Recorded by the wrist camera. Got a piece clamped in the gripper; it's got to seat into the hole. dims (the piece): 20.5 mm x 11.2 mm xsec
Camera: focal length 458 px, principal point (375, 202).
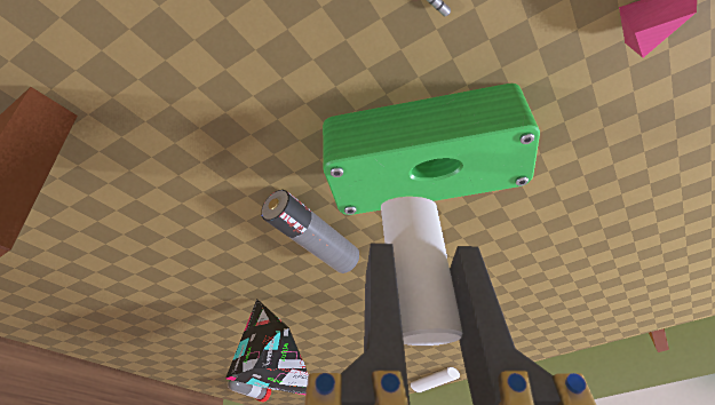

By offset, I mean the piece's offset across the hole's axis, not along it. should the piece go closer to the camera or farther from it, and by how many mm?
farther from the camera, 12.4 mm
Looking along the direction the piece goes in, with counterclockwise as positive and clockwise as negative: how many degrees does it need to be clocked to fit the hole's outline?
16.5°
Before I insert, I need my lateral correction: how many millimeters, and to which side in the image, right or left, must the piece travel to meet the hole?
13.1 mm, right
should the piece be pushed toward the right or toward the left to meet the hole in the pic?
toward the right
